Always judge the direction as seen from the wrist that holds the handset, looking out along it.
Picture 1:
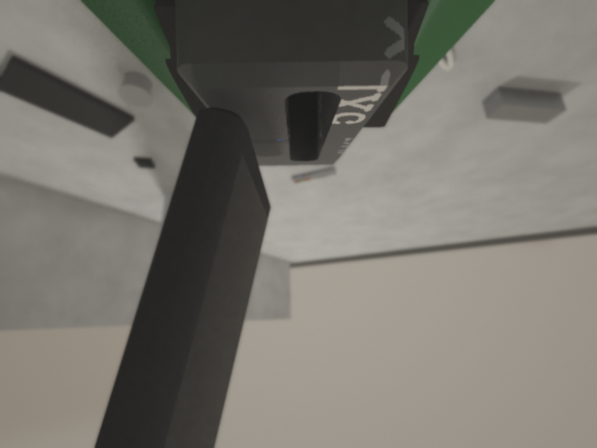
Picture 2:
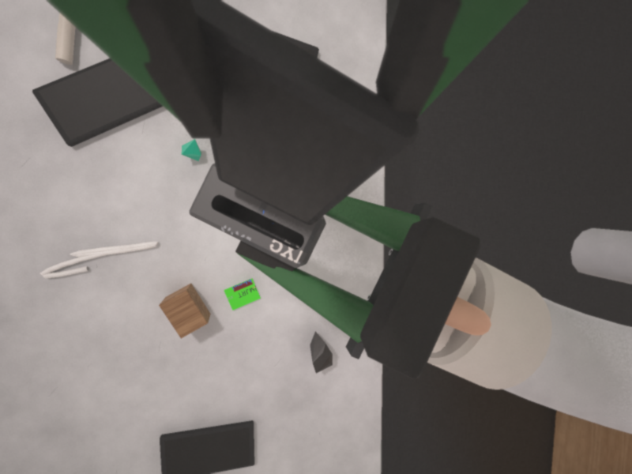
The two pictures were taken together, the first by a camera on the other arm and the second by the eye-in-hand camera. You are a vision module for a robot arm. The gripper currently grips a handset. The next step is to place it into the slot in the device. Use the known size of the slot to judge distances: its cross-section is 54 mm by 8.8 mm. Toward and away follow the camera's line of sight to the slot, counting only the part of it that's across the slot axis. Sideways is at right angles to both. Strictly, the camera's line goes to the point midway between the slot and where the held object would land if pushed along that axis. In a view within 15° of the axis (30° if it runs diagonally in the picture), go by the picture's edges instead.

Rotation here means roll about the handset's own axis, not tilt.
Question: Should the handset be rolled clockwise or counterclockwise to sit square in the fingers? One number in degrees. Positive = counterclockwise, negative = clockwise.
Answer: +27

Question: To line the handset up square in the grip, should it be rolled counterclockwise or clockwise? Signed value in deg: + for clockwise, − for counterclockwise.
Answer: -27
